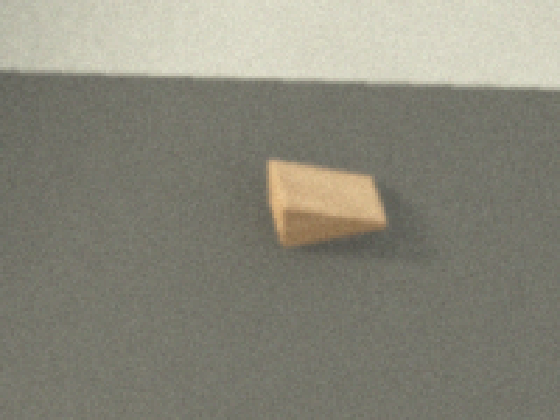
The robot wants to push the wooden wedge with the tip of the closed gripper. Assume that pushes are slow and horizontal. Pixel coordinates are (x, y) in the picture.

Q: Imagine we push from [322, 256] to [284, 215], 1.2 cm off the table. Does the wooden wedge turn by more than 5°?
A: Yes
